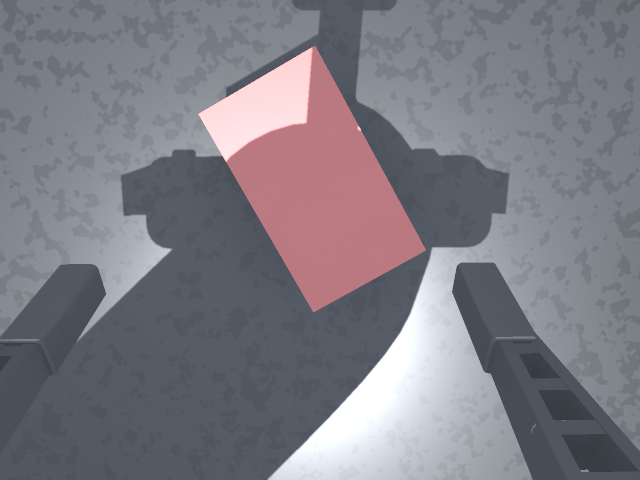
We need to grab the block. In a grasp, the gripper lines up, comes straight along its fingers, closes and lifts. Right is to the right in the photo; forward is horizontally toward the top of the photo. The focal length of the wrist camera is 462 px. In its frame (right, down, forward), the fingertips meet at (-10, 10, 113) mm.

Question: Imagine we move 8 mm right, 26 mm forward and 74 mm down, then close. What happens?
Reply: It's held firmly, and lifts cleanly.

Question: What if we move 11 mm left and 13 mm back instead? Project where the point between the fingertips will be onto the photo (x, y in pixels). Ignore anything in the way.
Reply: (235, 330)
